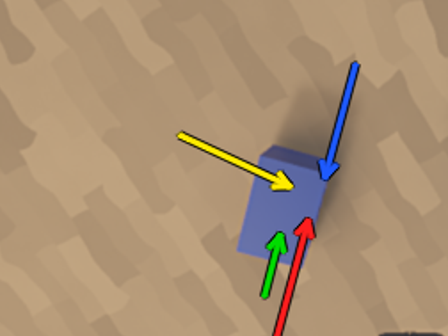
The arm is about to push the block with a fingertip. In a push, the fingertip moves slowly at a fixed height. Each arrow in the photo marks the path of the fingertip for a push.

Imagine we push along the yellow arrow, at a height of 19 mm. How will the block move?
It slides, and turns clockwise by about 45° (seen from above).
